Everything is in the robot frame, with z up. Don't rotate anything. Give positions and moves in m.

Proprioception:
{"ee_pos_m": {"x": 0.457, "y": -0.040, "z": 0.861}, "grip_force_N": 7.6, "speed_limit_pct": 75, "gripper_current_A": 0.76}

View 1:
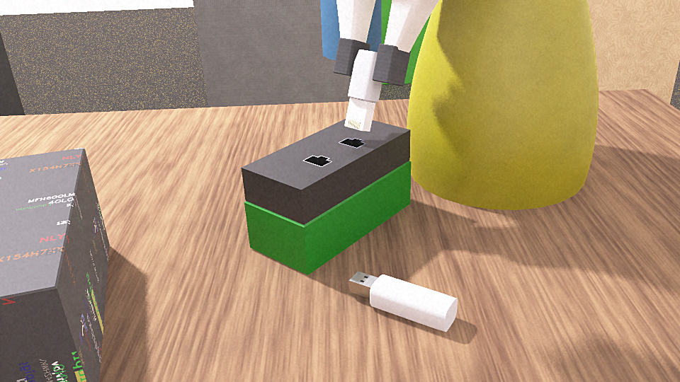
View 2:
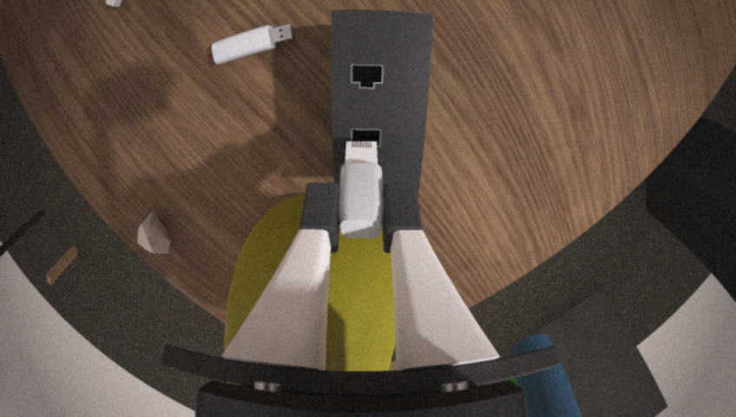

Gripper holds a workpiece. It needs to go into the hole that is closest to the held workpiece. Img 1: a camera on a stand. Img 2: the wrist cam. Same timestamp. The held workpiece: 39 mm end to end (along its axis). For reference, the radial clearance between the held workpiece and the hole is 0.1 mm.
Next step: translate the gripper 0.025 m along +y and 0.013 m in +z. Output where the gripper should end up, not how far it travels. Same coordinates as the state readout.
{"x": 0.457, "y": -0.015, "z": 0.874}
